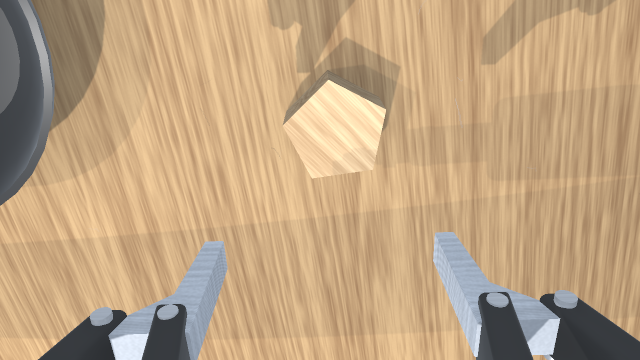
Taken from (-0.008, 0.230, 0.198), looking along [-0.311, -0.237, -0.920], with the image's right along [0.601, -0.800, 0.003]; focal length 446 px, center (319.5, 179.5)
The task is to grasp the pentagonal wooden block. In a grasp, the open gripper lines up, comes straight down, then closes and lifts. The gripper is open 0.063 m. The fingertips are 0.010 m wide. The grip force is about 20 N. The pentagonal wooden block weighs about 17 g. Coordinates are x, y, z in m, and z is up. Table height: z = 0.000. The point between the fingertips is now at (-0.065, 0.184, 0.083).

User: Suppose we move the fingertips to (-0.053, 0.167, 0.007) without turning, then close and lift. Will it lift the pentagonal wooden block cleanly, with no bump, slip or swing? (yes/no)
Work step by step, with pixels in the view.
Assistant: Open fingertips: (301, 165) and (438, 159)
Their height above the table: 0.007 m
Way in: clear.
The fingers overlap it by 0.017 m from their tips.
They meet a corner or a slope.
That's too steep for friction to hold.
Answer: no

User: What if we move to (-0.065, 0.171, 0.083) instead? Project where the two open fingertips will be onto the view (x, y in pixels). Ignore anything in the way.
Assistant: (259, 275) and (463, 268)

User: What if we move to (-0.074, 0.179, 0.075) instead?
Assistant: (225, 268) and (417, 261)

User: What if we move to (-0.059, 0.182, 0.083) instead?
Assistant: (238, 245) and (449, 237)

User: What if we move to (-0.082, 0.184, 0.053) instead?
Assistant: (216, 243) and (383, 236)

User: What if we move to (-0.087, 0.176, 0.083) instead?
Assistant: (208, 315) and (403, 307)

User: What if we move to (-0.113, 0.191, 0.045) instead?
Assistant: (165, 277) and (318, 271)
